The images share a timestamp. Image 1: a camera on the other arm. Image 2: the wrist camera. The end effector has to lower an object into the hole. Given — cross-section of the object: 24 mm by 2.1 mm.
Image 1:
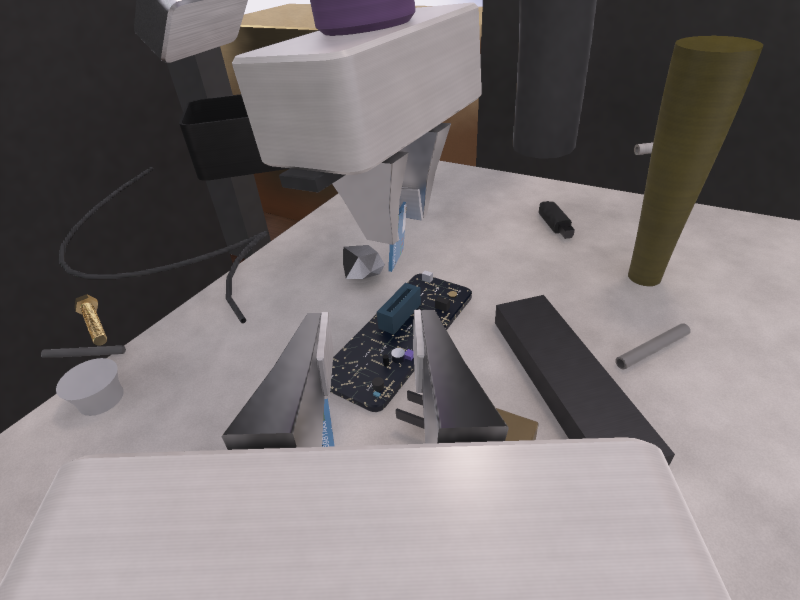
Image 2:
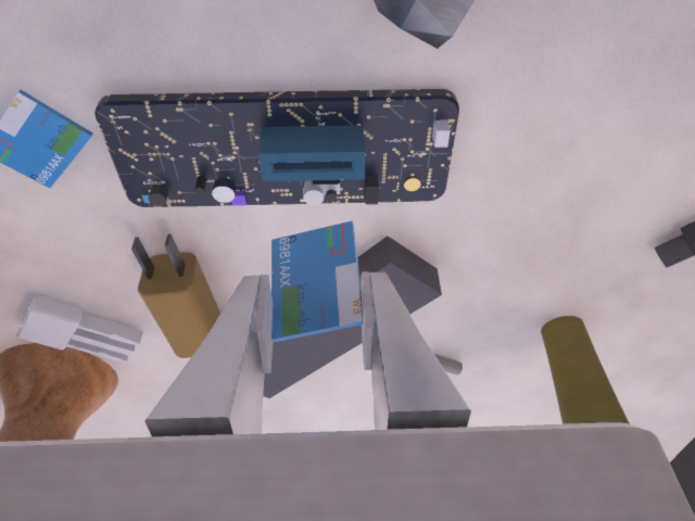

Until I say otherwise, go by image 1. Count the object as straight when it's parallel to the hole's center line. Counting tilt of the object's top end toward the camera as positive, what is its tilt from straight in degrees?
2°
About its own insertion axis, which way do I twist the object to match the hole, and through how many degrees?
Clockwise, through 16 degrees.
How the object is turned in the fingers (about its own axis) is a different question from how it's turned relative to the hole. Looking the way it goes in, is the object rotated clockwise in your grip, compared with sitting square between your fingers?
No
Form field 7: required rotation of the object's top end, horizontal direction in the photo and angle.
Left, 7°
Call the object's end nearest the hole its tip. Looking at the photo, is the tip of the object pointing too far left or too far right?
It's pointing too far left.
